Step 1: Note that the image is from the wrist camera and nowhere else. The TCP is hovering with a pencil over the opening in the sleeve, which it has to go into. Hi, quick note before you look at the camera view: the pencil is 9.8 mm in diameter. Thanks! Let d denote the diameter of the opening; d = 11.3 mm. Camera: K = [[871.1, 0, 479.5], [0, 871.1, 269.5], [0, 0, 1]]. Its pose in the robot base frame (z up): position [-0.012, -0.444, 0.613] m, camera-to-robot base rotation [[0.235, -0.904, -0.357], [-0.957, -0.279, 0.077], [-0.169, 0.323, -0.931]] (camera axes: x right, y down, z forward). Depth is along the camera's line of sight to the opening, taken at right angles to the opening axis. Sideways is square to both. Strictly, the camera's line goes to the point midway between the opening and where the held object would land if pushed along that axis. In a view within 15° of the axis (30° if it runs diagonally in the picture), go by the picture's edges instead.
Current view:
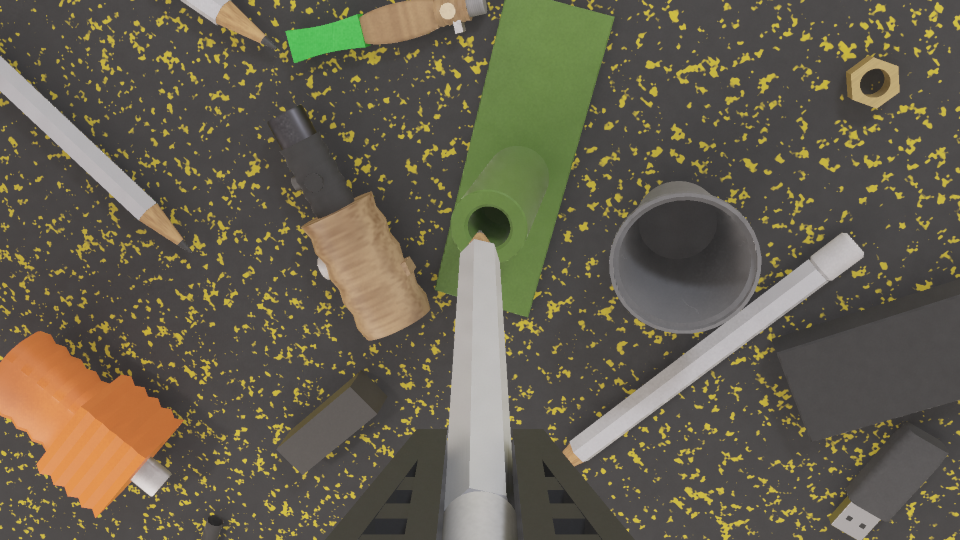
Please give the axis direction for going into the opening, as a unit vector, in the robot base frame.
[0.00, 0.00, -1.00]

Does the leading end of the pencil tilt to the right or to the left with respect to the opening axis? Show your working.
Leading end at (479, 232)
50 mm back along its center line: (479, 305)
If it were straight, that would be at (439, 299)
The difference has a component of 37.6 px to the right
At about 4.79 px/mm, that's 37.6 / 4.79 = 7.8 mm
Its back end leans asin(7.8 / 50) = 9° that way, so its leading end points to the left
Final answer: left

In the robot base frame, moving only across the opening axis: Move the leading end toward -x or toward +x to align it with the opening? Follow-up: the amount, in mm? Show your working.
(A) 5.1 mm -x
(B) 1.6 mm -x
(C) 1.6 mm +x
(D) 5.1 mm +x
Move to the right ≈ 1.4 mm, along [-0.26, -0.97, 0.00]
Move further from the camera ≈ -2.0 mm, along [-0.97, 0.26, 0.00]
x: 1.4 × -0.26 + -2.0 × -0.97 = 1.6 mm
Final answer: C

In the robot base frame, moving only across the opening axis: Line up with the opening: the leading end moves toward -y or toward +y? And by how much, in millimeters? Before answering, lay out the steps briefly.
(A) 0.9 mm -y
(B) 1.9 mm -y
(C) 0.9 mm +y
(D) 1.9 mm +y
Move to the right ≈ 1.4 mm, along [-0.26, -0.97, 0.00]
Move further from the camera ≈ -2.0 mm, along [-0.97, 0.26, 0.00]
y: 1.4 × -0.97 + -2.0 × 0.26 = -1.9 mm
Final answer: B

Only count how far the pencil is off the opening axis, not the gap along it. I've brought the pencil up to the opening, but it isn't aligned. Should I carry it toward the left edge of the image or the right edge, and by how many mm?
The right edge, 1.4 mm

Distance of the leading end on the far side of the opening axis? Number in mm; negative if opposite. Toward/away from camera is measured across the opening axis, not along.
2.0

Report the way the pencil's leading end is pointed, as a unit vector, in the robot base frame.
[-0.02, 0.17, -0.99]
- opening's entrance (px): (488, 228)
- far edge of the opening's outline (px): (478, 245)
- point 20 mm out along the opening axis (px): (475, 251)
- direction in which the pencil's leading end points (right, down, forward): [0.00, -0.35, 0.94]
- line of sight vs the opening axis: 19 degrees
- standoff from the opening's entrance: 0.2 mm
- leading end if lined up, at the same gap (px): (488, 228)
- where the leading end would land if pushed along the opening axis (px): (480, 231)
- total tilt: 10 degrees
